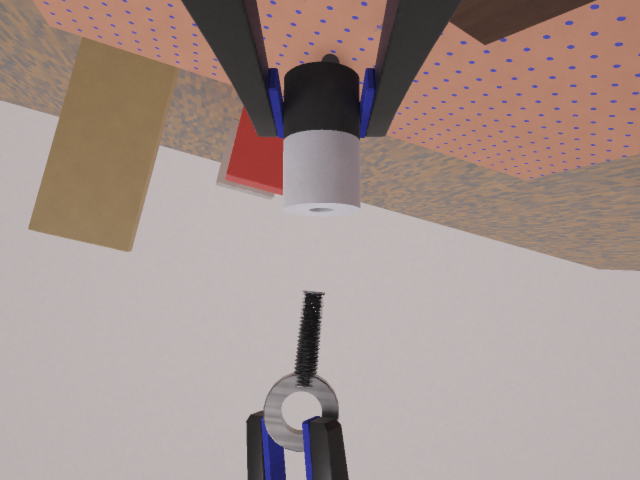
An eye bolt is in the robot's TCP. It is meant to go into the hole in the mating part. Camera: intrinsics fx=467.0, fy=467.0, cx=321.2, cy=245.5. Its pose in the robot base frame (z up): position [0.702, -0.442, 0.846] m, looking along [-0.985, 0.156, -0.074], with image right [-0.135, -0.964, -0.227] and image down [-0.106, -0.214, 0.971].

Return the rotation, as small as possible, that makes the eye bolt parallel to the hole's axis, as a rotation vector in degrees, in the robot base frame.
[6, 0, 0]
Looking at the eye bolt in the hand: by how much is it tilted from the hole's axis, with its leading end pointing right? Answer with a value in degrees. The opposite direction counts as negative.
6
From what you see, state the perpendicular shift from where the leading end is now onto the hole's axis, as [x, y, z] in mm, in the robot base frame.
[2.1, -2.2, -0.5]
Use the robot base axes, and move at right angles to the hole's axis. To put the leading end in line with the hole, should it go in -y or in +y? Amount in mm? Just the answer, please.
2.2 mm -y
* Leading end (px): (313, 291)
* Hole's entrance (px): (321, 210)
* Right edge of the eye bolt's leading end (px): (325, 292)
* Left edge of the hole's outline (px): (309, 210)
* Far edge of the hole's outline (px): (321, 212)
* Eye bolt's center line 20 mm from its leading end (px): (305, 372)
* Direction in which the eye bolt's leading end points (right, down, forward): [0.10, -0.99, 0.09]
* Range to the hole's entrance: 11.7 cm
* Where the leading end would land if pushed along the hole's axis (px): (314, 211)
